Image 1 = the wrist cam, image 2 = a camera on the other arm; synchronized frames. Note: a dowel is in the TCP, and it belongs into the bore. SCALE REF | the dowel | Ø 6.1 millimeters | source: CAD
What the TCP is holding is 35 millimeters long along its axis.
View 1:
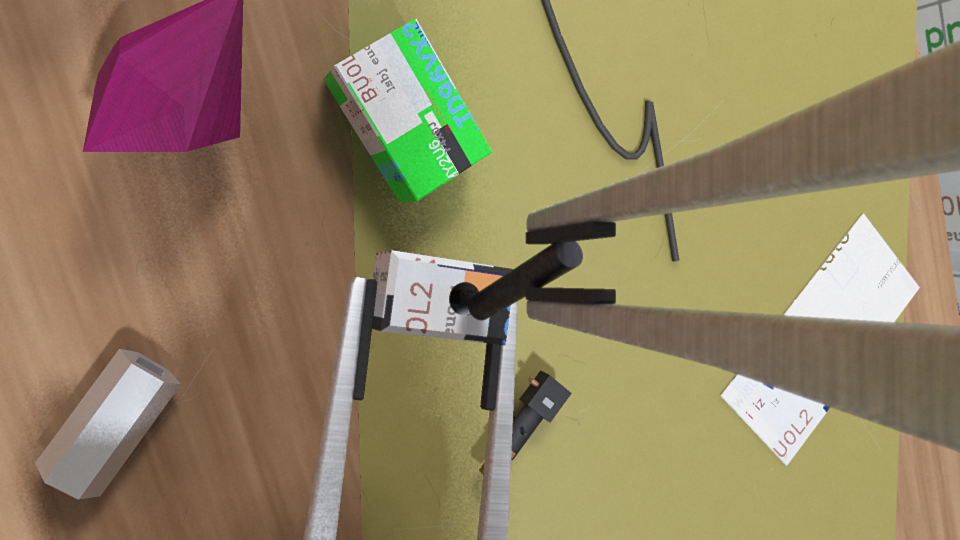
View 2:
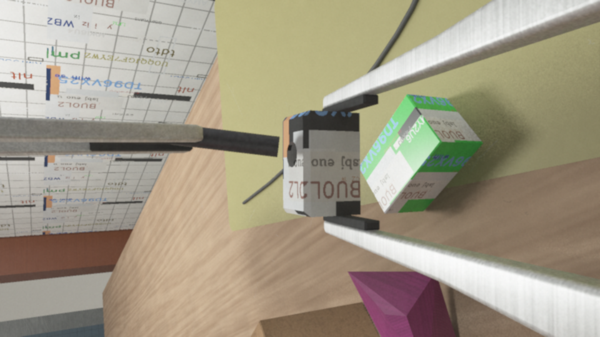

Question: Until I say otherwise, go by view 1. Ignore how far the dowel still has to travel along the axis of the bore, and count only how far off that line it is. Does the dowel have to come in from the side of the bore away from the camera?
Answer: Yes
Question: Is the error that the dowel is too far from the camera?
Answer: Yes
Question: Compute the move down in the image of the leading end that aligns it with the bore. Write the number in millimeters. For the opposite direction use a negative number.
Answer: -1.6
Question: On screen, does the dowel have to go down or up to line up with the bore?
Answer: Up
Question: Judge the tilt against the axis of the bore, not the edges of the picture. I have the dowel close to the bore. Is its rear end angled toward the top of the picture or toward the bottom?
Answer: Top
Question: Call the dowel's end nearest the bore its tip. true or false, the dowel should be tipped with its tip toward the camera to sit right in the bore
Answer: false
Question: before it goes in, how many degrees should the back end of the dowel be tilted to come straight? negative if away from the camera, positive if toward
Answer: +8°
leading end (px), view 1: [479, 307]
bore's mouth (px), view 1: [464, 298]
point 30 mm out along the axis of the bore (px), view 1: [515, 302]
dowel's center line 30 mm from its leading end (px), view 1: [555, 261]
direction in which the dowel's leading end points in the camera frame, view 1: [-0.48, 0.34, 0.81]
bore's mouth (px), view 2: [291, 154]
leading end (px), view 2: [278, 146]
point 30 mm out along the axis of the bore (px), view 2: [190, 153]
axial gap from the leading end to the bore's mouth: 4.9 mm
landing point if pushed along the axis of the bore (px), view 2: [293, 147]
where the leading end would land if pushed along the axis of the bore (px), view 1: [472, 306]
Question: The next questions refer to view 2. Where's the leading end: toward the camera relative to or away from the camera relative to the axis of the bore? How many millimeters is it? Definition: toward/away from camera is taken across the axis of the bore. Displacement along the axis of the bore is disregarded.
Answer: toward, 1.4 mm
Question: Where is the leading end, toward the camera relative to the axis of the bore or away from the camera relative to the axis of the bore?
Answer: toward
